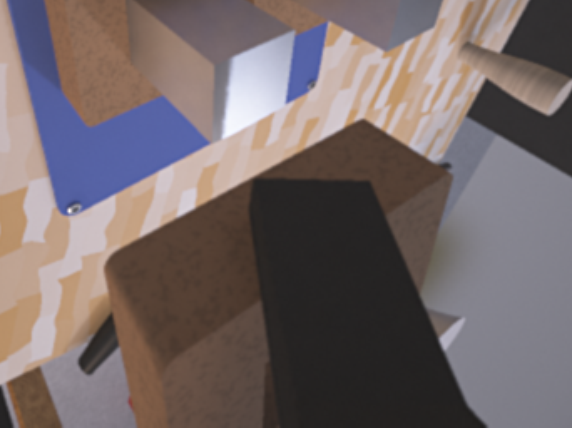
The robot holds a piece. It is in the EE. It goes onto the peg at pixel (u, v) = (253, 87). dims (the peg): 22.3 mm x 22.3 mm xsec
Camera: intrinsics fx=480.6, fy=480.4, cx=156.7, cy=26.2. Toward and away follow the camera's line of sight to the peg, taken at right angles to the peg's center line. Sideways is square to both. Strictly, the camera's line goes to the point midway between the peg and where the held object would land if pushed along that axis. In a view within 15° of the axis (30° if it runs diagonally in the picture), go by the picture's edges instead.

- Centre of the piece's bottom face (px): (251, 280)
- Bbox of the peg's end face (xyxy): [212, 29, 295, 144]
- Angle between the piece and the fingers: 33 degrees
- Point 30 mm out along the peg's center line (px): (367, 178)
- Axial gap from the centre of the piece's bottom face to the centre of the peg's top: 24.4 mm
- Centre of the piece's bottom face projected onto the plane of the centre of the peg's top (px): (179, 192)
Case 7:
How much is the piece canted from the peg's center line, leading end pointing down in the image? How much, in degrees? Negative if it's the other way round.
+1
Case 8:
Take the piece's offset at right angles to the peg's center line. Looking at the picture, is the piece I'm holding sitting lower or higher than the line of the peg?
lower
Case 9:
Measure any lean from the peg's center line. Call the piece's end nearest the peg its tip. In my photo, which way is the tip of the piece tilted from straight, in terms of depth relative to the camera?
Away from the camera
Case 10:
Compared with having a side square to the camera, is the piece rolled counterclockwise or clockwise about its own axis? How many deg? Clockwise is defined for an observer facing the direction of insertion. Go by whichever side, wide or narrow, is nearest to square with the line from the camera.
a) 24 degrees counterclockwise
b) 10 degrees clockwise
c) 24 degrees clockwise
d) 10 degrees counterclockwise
c
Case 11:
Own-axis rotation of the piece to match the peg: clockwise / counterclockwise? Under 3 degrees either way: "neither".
neither
